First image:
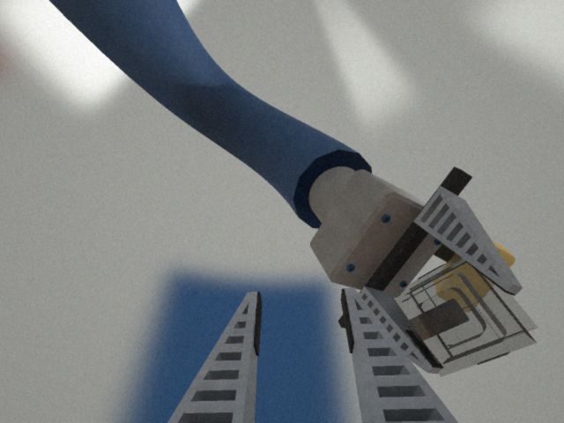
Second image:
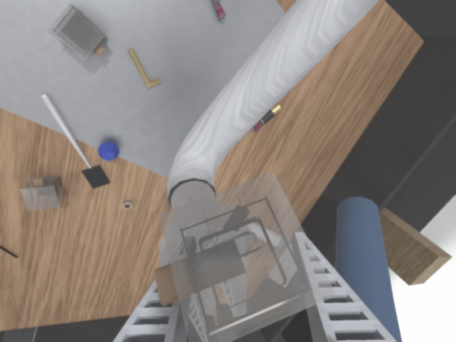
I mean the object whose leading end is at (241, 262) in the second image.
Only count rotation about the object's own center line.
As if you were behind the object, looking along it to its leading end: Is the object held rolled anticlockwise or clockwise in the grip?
Anticlockwise
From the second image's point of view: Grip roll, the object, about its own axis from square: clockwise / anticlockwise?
Anticlockwise
